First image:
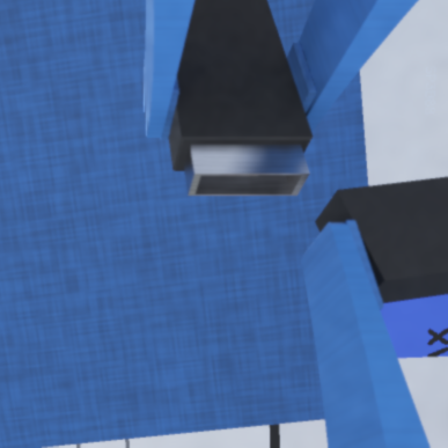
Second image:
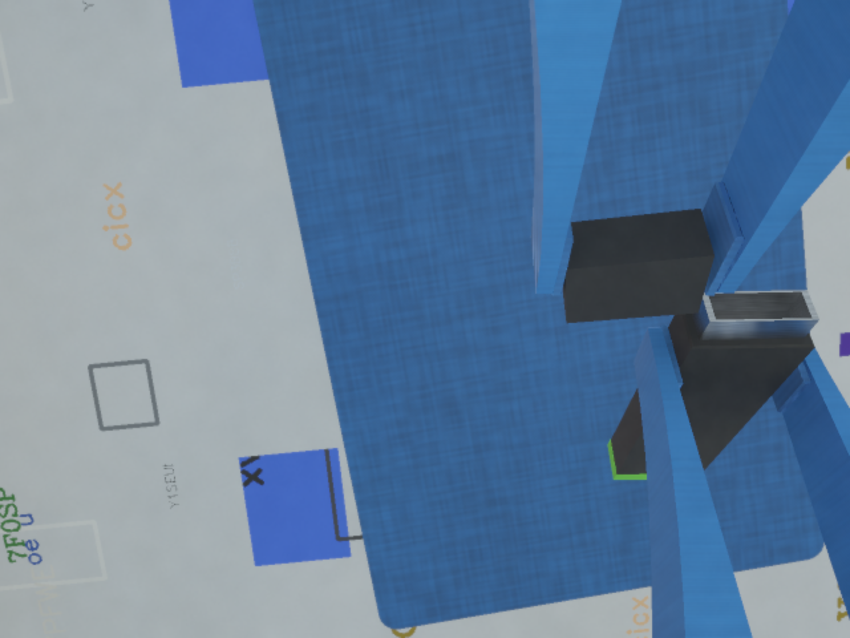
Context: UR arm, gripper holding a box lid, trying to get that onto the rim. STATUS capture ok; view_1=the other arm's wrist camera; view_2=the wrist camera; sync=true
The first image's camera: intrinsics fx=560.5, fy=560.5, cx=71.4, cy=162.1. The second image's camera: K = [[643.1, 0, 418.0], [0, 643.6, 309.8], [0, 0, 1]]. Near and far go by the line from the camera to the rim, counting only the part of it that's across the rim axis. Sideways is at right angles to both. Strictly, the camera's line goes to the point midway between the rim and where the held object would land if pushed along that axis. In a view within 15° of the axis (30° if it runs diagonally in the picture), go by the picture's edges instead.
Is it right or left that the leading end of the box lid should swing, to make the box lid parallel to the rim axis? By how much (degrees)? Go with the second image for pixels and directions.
7° left

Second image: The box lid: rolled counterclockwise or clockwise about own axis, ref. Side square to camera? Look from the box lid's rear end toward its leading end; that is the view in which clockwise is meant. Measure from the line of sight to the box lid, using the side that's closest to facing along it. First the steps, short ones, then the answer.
Across its leading end, its midline runs from (563, 301) to (692, 290)
Square to the camera, that would run from (564, 290) to (693, 303)
So it's rolled about 14° counterclockwise
So: counterclockwise

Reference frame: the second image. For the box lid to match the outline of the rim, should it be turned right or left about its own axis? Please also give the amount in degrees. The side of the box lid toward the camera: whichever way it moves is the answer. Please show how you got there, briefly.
Across its leading end, its midline runs from (563, 301) to (692, 290)
Matched to the rim, that would run from (563, 302) to (691, 289)
So it's rolled about 1° left
So: 1° right
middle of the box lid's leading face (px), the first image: (386, 198)
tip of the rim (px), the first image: (247, 184)
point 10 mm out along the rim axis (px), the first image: (255, 221)
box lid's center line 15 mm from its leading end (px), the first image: (419, 254)
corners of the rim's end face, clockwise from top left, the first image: (194, 173), (309, 173), (297, 195), (188, 195)
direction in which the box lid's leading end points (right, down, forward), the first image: [-0.15, -0.79, 0.59]
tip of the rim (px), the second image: (759, 305)
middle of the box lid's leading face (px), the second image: (626, 296)
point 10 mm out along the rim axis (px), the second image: (775, 281)
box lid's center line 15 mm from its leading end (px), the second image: (631, 259)
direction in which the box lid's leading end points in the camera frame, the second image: [0.19, 0.56, 0.81]
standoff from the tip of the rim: 2.5 mm
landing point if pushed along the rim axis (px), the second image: (624, 302)
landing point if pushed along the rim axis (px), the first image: (383, 189)

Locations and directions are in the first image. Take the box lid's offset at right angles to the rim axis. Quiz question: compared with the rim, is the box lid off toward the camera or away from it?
Away from it

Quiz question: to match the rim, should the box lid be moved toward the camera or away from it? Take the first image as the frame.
Toward it
